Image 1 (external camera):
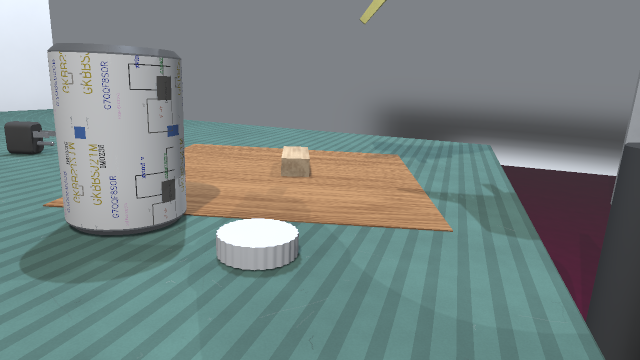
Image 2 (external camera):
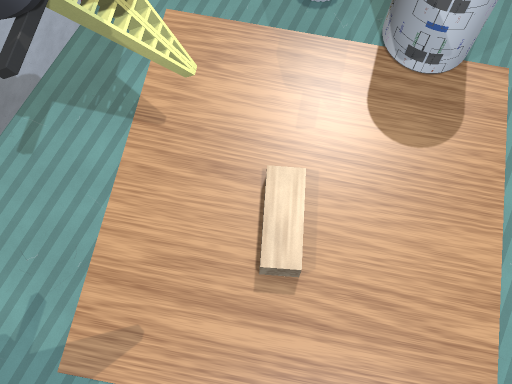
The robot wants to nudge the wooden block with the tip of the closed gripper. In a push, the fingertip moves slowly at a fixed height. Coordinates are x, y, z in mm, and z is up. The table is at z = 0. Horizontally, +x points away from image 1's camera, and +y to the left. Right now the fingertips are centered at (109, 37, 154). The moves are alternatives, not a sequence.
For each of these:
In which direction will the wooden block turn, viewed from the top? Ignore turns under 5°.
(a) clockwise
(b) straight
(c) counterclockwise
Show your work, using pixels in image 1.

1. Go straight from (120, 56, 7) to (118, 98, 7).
Center of mass: (295, 160)
Path: (335, 166) to (296, 165)
Looking along the push, its line passes 14 mm left of the center of mass.
Pushing on the left turns it clockwise.
Answer: a

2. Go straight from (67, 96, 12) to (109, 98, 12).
Center of mass: (295, 160)
Path: (295, 170) to (295, 161)
The line of the push goes through the center of mass.
That leaves almost no lever to turn it.
Answer: b

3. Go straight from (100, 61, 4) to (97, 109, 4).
Center of mass: (295, 160)
Path: (331, 172) to (284, 170)
Looking along the push, its line passes 34 mm left of the center of mass.
Pushing on the left turns it clockwise.
Answer: a
